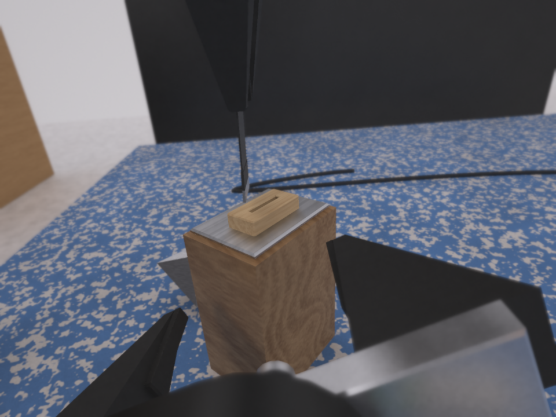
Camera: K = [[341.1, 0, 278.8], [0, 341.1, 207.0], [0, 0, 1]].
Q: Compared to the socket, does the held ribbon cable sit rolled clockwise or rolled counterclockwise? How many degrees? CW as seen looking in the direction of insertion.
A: counterclockwise, 38°
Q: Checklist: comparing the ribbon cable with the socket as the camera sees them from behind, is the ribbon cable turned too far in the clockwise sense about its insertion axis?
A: No
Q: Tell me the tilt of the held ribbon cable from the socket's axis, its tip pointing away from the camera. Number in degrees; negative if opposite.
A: 1
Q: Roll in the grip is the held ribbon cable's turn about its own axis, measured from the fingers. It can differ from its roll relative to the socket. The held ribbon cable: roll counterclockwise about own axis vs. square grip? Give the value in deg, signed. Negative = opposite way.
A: 0
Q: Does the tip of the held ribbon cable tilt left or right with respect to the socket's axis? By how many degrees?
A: left, 2°
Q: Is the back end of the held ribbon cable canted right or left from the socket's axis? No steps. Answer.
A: right
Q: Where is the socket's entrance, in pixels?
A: (264, 203)
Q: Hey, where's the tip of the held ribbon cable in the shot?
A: (246, 194)
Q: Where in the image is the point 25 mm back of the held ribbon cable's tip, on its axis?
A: (240, 117)
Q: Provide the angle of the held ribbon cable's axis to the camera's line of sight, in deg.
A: 67°
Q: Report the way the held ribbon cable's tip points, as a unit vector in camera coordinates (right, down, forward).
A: [0.03, 0.90, 0.44]
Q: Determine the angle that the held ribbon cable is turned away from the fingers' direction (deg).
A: 2°
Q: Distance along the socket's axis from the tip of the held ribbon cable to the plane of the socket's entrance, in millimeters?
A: 3.9 mm
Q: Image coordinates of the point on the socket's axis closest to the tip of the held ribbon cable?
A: (263, 192)
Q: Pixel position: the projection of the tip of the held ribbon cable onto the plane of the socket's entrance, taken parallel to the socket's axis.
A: (247, 204)
